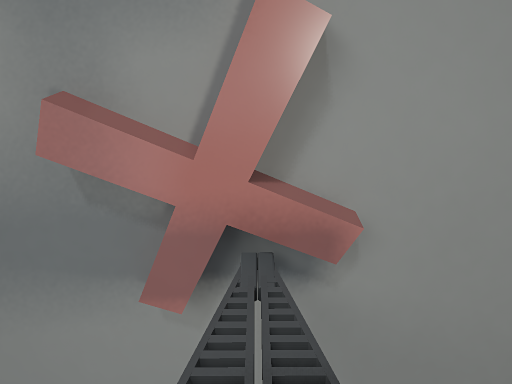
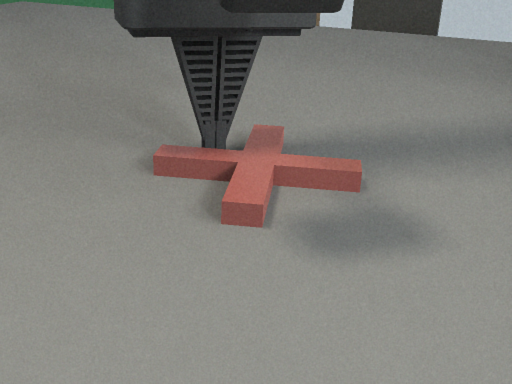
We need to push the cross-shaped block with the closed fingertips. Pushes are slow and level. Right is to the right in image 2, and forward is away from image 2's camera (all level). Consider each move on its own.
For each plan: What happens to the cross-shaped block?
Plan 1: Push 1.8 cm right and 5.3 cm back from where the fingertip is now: It slides, and turns counterclockwise by about 30° (seen from above).
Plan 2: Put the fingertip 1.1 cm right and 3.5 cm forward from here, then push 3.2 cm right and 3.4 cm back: It slides, and turns clockwise by about 20° (seen from above).
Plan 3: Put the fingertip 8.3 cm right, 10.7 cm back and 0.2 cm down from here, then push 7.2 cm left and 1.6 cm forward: It slides, and turns clockwise by about 20° (seen from above).
